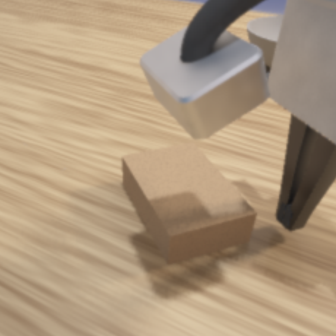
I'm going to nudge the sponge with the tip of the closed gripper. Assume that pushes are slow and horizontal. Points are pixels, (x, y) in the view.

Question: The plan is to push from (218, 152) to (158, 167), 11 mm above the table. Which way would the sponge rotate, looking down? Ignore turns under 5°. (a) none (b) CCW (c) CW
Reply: b
